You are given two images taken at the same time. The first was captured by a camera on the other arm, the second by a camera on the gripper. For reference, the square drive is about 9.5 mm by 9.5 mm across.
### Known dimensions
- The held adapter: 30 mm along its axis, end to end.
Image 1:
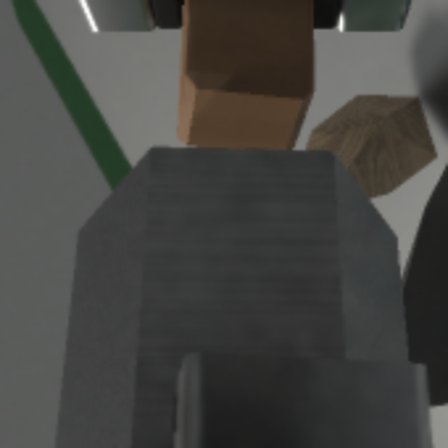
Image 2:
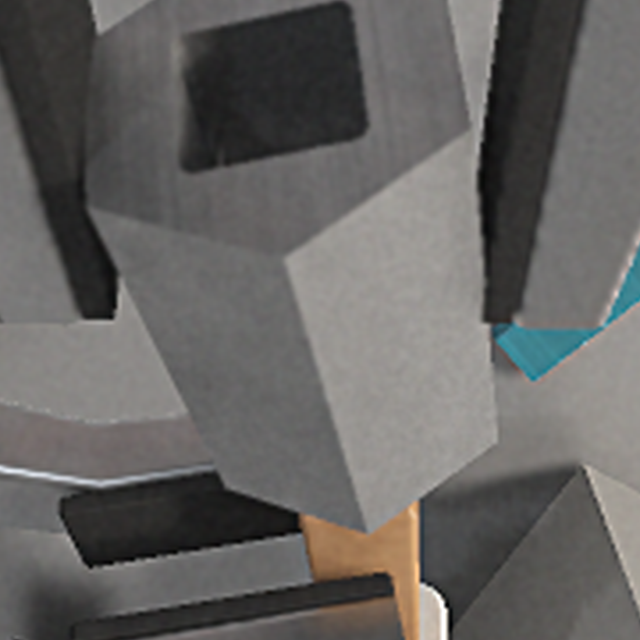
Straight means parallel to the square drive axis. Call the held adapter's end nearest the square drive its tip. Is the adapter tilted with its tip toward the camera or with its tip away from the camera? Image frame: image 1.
It's tilted 6° with its tip away from the camera.

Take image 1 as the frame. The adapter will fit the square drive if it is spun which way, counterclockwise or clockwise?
clockwise

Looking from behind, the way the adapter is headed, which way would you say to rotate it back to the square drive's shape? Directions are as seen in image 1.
Clockwise.
